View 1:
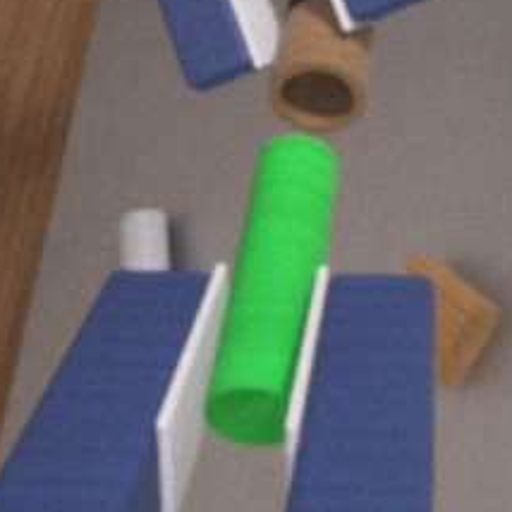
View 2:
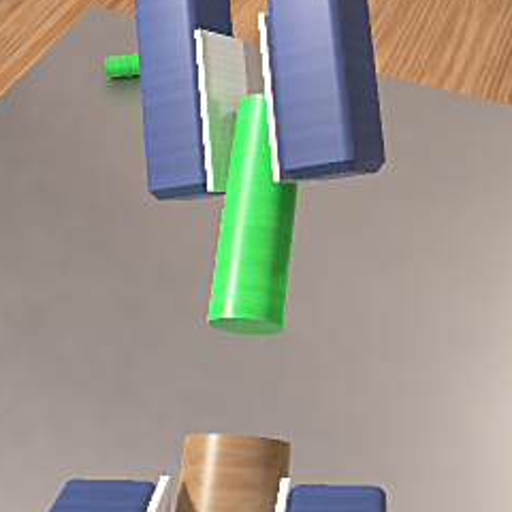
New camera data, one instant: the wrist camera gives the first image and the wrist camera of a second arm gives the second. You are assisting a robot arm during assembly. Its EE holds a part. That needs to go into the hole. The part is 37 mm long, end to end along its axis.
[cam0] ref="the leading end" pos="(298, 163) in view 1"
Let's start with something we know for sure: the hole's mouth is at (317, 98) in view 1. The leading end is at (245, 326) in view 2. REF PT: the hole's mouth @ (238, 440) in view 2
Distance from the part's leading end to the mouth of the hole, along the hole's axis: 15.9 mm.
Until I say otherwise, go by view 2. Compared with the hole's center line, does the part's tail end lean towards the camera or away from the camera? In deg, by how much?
0°
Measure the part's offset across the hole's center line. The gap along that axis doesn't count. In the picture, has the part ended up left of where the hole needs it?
Yes
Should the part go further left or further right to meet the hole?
right
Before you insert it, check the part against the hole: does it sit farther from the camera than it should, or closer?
Closer
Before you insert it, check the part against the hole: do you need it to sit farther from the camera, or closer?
Farther
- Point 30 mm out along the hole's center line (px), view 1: (291, 261)
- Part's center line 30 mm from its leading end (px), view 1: (264, 362)
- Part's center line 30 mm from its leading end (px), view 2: (267, 144)
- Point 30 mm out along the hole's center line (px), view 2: (261, 242)
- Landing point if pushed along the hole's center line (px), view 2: (232, 438)
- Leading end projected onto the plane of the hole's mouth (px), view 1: (311, 85)
